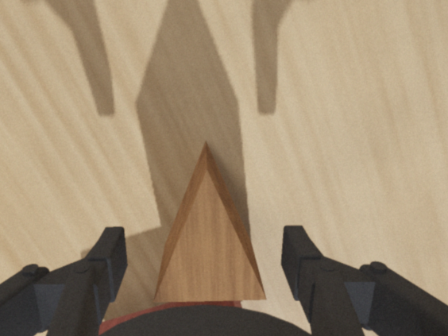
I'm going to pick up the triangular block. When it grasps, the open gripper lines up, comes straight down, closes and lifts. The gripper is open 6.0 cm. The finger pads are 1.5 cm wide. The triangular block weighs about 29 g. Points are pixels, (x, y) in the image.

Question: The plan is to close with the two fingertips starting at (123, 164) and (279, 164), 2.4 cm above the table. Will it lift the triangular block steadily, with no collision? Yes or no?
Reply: Yes
